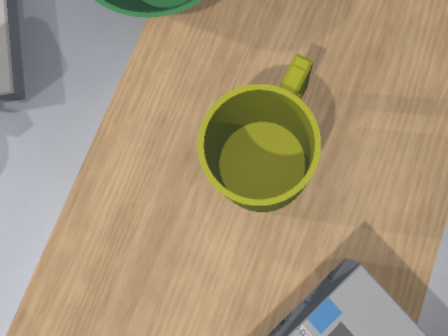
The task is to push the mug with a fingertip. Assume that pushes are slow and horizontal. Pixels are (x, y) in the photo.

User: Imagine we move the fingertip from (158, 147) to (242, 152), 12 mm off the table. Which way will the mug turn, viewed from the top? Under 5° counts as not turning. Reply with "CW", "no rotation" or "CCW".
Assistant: no rotation
